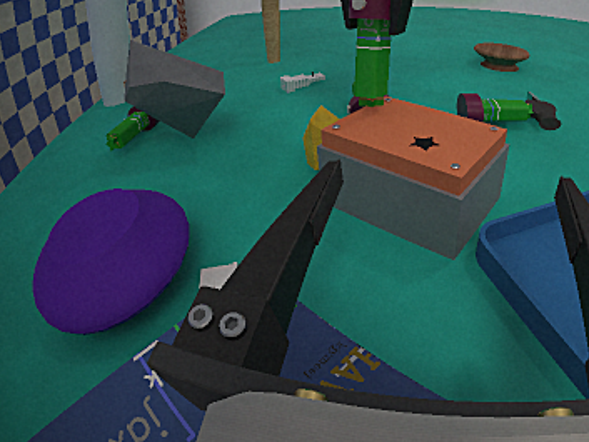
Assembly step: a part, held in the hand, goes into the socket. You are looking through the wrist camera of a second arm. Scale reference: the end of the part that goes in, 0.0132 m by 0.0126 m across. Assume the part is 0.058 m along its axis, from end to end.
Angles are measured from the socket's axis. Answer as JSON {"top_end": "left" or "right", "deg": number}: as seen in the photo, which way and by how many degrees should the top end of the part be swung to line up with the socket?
{"top_end": "left", "deg": 2}

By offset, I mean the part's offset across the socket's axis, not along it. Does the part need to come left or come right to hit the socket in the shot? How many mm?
Right, 27 mm

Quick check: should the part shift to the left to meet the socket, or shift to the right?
It should shift to the right.

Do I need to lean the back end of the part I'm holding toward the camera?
Yes.

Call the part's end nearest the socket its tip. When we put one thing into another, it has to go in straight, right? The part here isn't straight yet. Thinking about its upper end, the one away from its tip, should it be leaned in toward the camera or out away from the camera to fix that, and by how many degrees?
In toward the camera, 9 degrees.

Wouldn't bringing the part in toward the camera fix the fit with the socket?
Yes
